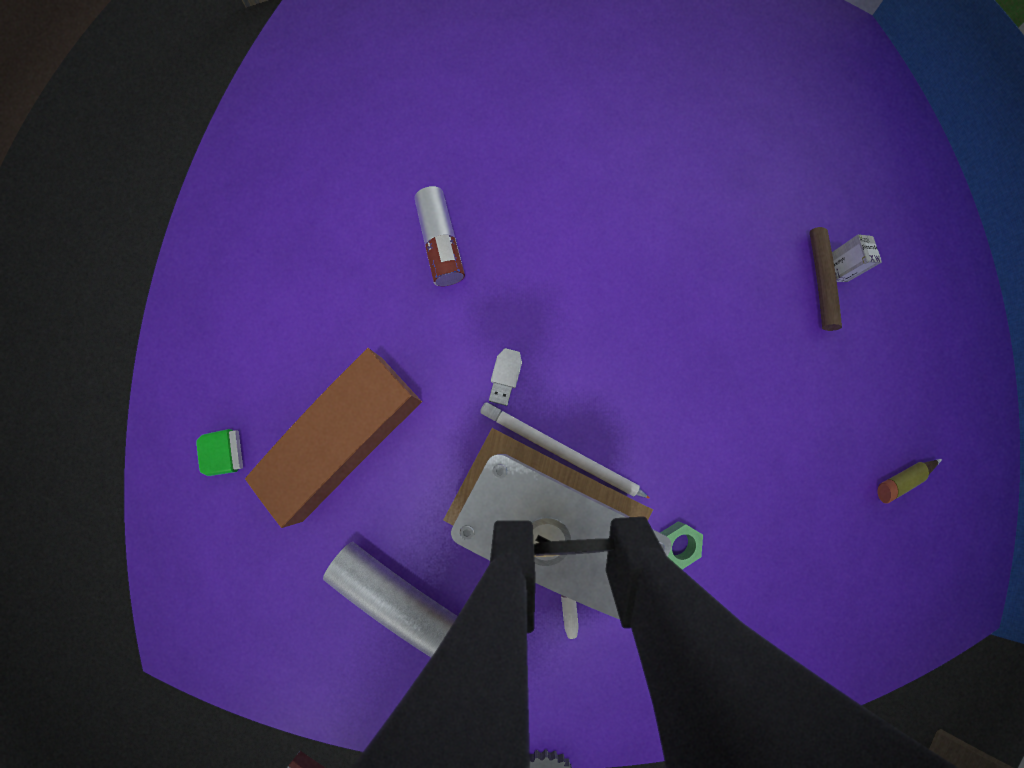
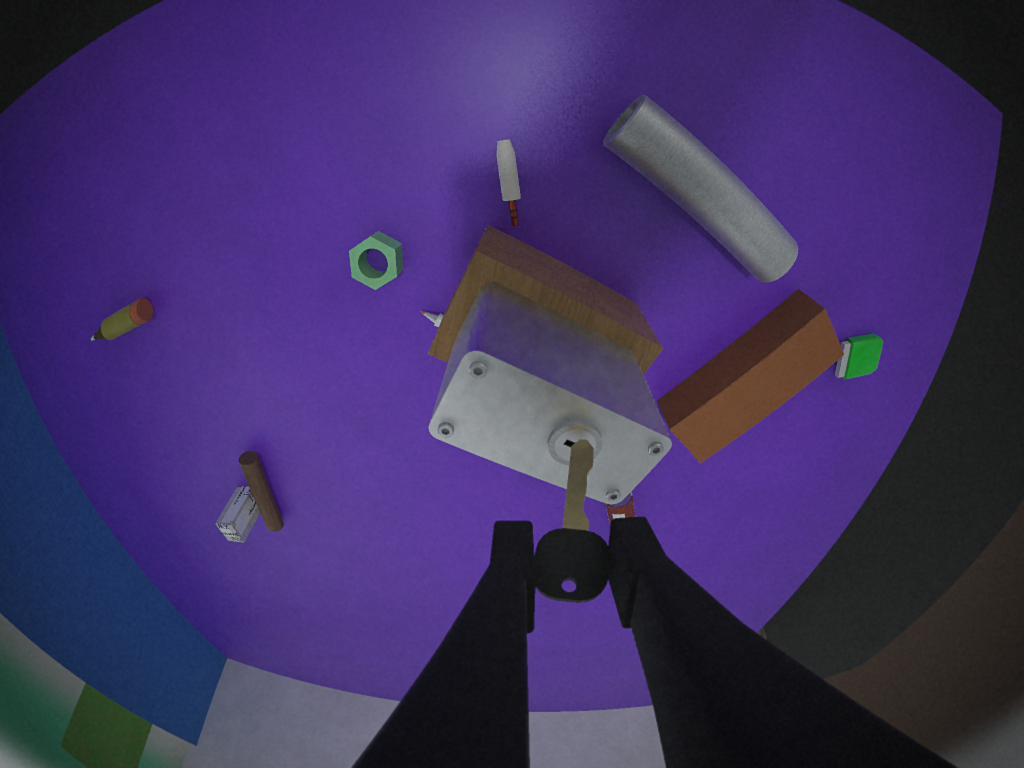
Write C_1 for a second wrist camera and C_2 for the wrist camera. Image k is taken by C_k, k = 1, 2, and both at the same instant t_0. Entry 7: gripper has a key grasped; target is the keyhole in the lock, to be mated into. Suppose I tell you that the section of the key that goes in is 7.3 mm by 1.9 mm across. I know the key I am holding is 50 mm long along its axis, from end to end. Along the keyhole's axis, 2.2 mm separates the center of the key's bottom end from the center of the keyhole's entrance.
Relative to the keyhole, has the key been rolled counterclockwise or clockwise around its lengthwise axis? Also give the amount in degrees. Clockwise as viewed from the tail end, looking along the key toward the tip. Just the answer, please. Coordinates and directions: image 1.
Counterclockwise, 28 deg
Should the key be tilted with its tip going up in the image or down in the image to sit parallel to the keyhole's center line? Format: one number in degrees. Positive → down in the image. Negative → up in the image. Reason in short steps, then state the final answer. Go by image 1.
Tip at [540, 554]
50 mm back along its center line: [583, 545]
If it were straight, that would be at [554, 602]
The difference has a component of 53.5 px up in the image
At about 3.95 px/mm, that's 53.5 / 3.95 = 13.5 mm
Its tail end leans asin(13.5 / 50) = 16° that way, so its tip points down in the image
Answer: -16
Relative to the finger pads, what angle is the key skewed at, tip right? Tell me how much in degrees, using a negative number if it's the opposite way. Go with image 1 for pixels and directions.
-9
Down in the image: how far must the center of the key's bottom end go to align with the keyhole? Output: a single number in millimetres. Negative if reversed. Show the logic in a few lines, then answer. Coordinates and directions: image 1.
Tip at [540, 554], keyhole at [546, 542]
Gap along the axis ≈ 2.2 mm
Pushed straight in, it lands at [540, 552]
Its miss has a component of 10.4 px down in the image
Scale that way ≈ 2.71 px/mm
Offset = 10.4 / 2.71 = 3.8 mm
Answer: -3.8
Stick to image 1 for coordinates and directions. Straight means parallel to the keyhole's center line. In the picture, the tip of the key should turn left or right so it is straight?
right
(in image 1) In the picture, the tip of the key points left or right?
left
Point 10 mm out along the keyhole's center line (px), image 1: [548, 548]
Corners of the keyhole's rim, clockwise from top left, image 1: [538, 534], [557, 544], [554, 550], [534, 540]
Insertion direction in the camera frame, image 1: [0.00, 0.16, 0.99]
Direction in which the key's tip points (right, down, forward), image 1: [-0.14, 0.42, 0.90]
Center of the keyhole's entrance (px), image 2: [575, 445]
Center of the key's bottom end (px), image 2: [583, 441]
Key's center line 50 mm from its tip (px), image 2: [567, 599]
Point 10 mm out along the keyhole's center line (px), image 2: [578, 467]
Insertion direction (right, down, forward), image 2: [0.03, -0.54, 0.84]
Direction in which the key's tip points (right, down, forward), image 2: [0.16, -0.74, 0.65]
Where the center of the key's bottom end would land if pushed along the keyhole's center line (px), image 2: [582, 436]
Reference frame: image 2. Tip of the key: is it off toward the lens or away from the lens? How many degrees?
Toward the lens, 14°
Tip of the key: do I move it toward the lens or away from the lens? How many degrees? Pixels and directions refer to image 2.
Away from the lens, 14°
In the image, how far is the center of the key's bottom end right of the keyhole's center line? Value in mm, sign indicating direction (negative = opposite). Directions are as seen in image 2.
2.8
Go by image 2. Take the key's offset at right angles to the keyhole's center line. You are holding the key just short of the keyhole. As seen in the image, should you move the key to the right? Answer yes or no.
No
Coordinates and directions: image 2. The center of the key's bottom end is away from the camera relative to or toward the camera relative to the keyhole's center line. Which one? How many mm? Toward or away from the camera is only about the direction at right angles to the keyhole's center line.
Toward, 3.4 mm
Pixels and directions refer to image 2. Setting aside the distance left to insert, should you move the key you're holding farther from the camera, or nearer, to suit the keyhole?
Farther
